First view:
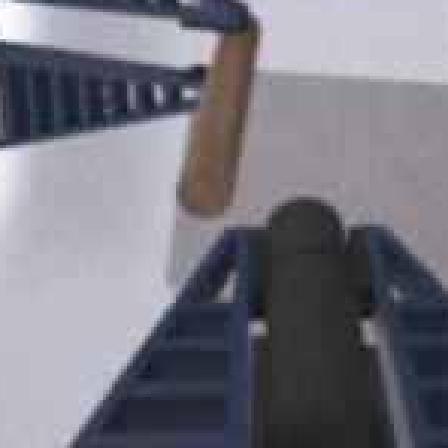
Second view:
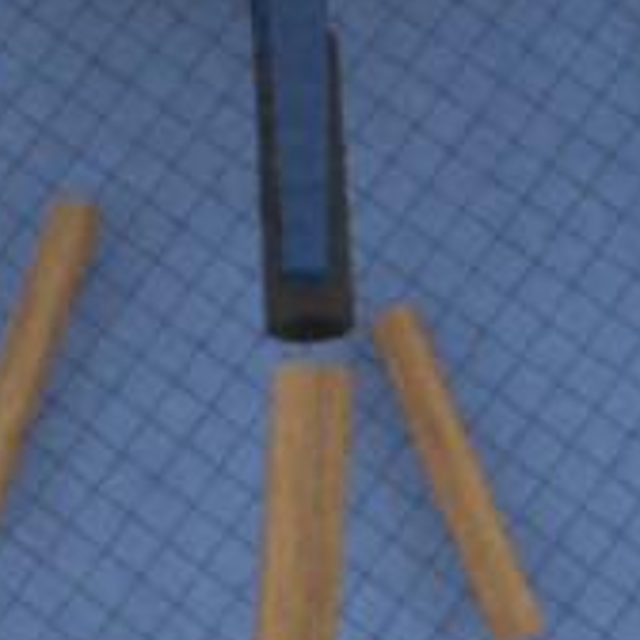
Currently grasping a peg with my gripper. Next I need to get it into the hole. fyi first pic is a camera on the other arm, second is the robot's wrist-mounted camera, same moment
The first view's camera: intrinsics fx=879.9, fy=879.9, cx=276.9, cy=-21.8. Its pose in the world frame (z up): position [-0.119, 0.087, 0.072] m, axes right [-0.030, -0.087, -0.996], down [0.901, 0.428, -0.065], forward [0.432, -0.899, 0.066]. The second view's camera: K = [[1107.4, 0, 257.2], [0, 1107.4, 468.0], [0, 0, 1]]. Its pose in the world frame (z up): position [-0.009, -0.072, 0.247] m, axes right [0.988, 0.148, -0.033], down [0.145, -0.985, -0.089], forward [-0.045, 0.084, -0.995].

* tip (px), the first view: (204, 194)
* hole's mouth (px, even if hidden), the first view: (303, 232)
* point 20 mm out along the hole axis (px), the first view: (298, 178)
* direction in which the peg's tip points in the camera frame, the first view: [-0.06, 0.36, -0.93]
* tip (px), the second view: (311, 369)
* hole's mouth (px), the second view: (309, 330)
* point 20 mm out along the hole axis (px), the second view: (316, 454)
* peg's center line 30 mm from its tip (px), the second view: (297, 584)
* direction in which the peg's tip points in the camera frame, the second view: [0.07, -0.99, 0.12]
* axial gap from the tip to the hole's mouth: 11.7 mm
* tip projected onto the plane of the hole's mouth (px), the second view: (307, 290)
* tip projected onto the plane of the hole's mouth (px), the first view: (200, 226)
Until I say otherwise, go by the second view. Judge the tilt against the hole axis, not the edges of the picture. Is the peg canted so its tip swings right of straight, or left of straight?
Right
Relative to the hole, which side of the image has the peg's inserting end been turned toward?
Right
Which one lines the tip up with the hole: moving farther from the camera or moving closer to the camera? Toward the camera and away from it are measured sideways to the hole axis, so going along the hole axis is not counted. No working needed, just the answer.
farther
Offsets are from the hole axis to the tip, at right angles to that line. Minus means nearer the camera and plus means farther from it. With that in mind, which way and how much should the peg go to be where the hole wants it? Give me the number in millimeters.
+18.3 mm
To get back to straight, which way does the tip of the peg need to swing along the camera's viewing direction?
Away from the camera
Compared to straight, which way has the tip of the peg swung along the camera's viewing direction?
Toward the camera
